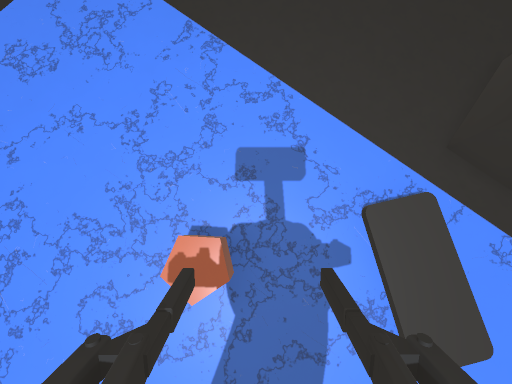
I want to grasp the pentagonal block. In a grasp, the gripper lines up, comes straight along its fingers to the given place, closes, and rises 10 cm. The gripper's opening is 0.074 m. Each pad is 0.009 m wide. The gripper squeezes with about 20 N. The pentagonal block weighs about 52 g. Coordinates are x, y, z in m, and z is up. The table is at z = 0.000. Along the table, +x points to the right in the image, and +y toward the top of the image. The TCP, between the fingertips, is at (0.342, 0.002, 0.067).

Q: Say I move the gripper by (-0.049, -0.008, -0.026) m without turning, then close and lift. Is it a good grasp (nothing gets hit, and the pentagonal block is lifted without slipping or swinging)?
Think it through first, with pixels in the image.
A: Open fingertips: (134, 280) and (240, 280)
Their height above the table: 0.040 m
Way in: clear.
Between the pads: nothing. They close 0.006 m short of it.
Answer: No

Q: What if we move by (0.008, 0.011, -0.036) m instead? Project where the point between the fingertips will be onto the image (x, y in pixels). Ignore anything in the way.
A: (267, 252)

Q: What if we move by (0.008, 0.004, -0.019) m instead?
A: (269, 264)

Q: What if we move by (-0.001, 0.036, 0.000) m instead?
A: (255, 216)

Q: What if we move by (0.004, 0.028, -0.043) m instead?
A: (262, 229)

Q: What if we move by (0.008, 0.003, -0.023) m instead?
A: (269, 265)

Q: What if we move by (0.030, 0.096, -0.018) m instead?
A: (296, 137)

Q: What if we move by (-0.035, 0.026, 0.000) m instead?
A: (200, 232)
